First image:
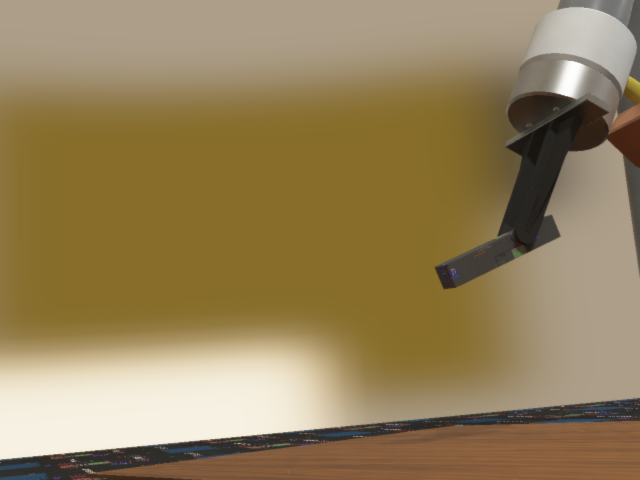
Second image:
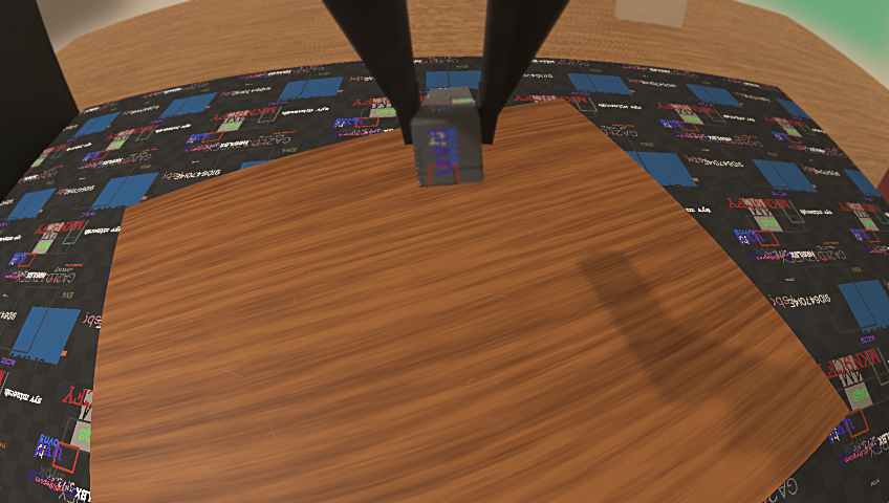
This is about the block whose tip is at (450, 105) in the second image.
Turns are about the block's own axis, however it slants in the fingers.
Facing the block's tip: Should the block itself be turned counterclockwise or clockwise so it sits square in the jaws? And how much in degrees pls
5° counterclockwise
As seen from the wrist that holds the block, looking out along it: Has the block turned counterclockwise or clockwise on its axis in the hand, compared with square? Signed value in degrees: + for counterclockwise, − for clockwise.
5
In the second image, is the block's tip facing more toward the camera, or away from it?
away
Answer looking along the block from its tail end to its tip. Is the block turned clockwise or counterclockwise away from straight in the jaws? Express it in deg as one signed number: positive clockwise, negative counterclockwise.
-5
